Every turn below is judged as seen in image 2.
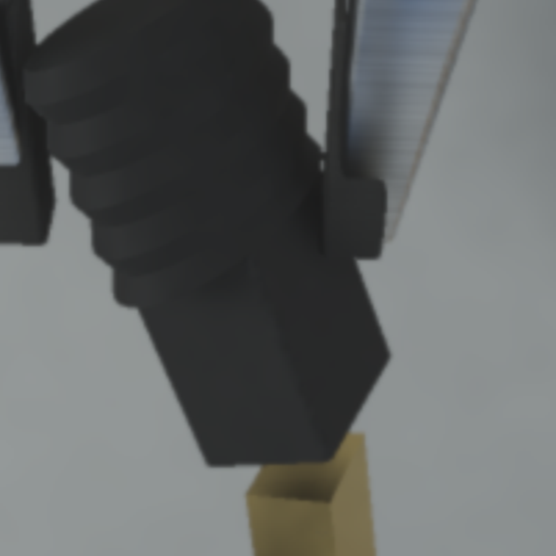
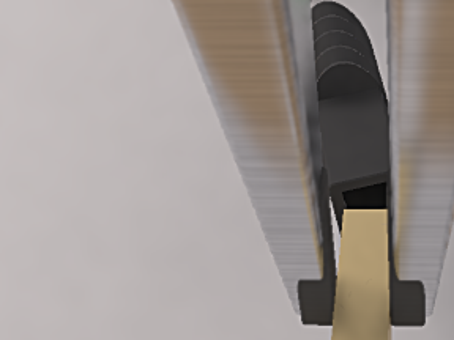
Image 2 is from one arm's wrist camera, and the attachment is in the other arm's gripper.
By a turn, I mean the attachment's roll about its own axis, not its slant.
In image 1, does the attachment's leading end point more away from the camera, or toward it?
Away
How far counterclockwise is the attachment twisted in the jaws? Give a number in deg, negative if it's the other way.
23
